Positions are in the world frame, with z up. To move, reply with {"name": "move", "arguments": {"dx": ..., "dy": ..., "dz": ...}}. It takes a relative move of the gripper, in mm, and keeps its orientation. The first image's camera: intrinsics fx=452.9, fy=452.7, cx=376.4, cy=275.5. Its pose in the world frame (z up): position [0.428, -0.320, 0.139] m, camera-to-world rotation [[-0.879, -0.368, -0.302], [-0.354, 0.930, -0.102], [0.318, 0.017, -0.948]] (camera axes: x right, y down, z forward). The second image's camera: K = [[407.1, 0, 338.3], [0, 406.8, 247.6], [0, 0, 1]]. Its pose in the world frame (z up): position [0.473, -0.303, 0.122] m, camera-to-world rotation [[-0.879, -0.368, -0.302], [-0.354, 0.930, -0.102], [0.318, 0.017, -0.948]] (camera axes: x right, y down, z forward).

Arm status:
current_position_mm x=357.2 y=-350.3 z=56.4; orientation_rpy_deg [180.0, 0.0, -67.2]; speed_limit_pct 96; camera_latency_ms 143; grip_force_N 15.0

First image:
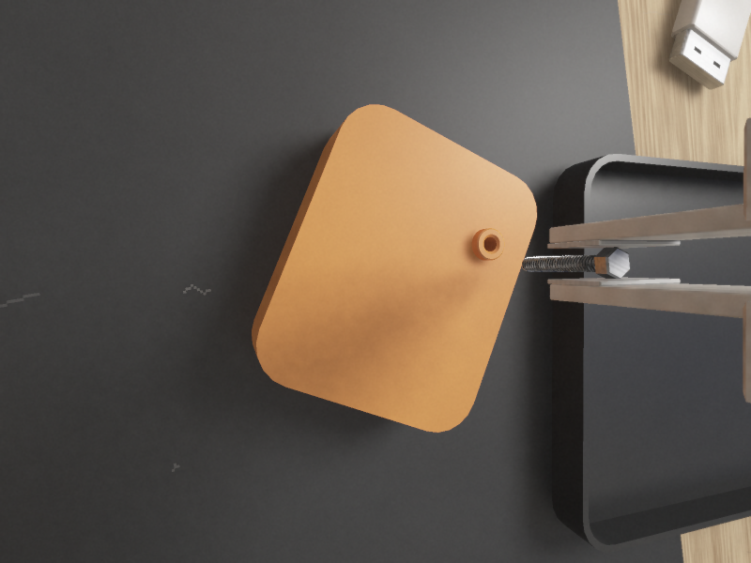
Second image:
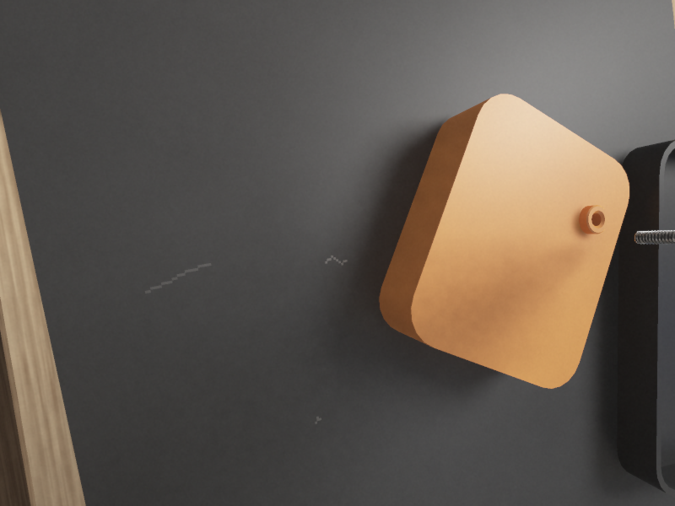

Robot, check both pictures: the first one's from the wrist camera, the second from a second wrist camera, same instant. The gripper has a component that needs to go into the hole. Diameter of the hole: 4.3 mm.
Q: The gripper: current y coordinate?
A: -350.3 mm
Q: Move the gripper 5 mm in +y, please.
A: {"name": "move", "arguments": {"dx": 0.0, "dy": 5.0, "dz": 0.0}}
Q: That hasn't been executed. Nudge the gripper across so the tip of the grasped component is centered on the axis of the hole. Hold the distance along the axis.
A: {"name": "move", "arguments": {"dx": 7.5, "dy": -3.3, "dz": 0.0}}
